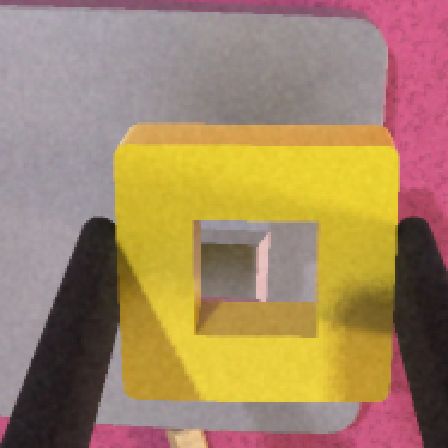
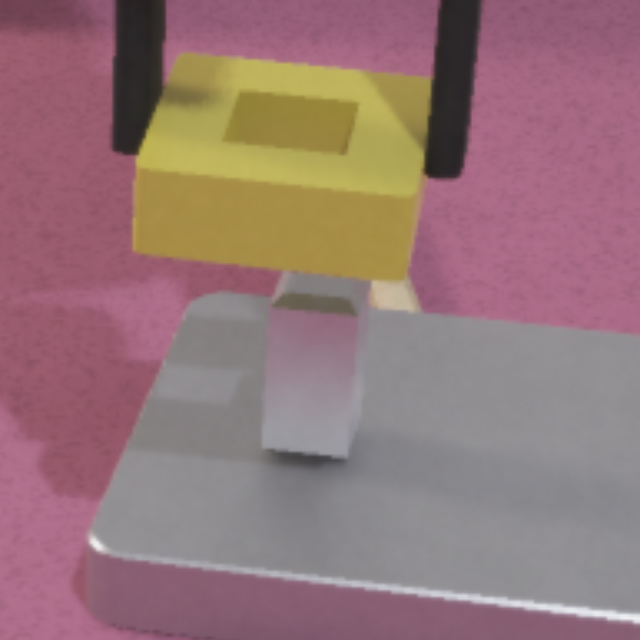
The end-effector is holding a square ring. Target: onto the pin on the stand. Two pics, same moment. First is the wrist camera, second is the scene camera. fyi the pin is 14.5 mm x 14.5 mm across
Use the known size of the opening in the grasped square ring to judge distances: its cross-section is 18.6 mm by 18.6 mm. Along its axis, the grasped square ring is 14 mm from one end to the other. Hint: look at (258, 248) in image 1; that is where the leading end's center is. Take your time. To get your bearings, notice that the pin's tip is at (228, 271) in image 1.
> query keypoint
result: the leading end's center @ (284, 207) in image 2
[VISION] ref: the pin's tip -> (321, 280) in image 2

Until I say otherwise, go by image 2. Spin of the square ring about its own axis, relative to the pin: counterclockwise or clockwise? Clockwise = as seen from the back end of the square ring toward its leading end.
Counterclockwise
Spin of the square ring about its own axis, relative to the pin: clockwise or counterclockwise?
Counterclockwise
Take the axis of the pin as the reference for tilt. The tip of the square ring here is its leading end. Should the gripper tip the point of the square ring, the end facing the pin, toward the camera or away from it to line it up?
Toward the camera
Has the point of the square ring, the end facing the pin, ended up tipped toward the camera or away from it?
Away from it
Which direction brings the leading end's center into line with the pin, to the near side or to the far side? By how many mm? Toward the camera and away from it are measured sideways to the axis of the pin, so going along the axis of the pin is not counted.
Far side, 11 mm
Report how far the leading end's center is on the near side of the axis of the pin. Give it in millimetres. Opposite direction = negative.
+11
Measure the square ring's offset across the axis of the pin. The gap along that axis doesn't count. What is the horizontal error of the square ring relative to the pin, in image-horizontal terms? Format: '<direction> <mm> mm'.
left 6 mm
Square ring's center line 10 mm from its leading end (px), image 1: (256, 270)
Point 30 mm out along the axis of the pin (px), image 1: (223, 345)
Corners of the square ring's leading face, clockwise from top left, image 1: (127, 122), (390, 124), (381, 363), (135, 360)
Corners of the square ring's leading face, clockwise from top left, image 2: (173, 135), (430, 162), (405, 285), (129, 254)
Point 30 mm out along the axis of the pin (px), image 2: (333, 102)
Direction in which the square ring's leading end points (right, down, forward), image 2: [-0.02, 0.75, 0.66]
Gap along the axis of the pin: 17 mm
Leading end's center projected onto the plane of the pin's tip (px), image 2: (279, 308)
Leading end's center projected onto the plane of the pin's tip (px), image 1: (258, 213)
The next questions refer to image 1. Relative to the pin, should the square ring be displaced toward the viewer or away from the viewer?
Away from the viewer
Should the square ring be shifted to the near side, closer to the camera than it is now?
No
